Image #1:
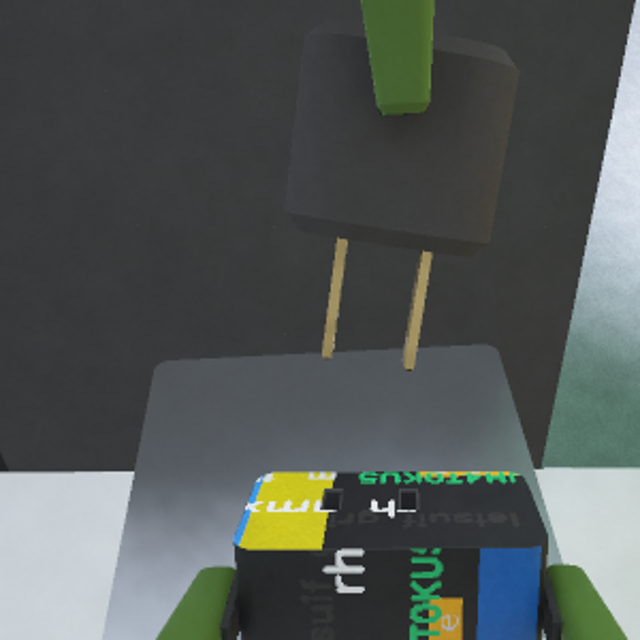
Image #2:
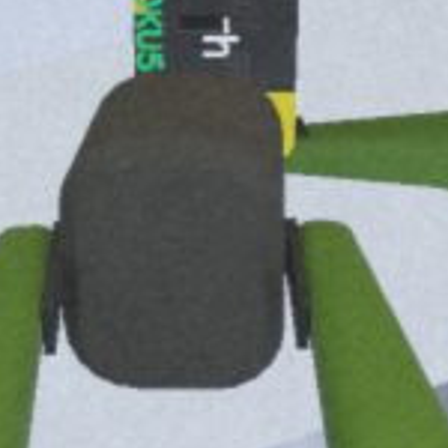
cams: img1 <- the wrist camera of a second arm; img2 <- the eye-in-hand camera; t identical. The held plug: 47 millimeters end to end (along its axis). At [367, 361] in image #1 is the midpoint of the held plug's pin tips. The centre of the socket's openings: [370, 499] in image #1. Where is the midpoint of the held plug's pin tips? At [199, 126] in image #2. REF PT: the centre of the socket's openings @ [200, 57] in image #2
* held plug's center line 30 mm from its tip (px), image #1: [396, 165]
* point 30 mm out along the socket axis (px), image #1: [368, 321]
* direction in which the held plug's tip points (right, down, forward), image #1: [-0.15, 0.96, 0.23]
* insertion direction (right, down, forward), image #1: [0.00, 0.95, 0.30]
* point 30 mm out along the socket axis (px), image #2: [199, 147]
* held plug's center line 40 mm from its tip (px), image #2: [175, 248]
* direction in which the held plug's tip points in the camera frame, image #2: [0.06, -0.21, 0.98]
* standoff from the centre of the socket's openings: 2.4 cm
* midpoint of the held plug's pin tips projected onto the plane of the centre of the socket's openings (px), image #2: [199, 59]
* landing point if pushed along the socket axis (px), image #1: [369, 498]

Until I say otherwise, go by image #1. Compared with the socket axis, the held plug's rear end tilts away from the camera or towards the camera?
away

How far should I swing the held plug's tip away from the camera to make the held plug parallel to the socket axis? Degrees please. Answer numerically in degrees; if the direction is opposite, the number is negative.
4

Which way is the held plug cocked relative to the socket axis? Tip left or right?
left

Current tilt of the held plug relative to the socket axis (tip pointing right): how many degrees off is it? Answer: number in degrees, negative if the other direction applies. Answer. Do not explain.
-9

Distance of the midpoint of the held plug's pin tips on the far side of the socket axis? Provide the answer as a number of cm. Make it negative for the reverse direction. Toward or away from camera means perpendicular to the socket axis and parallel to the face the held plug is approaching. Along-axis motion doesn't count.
0.0

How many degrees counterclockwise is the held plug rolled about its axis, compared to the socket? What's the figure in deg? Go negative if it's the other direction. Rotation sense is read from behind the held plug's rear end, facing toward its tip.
1

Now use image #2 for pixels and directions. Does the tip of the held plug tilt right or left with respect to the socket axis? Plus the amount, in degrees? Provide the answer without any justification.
right, 4°

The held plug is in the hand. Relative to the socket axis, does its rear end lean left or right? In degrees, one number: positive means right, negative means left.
-4
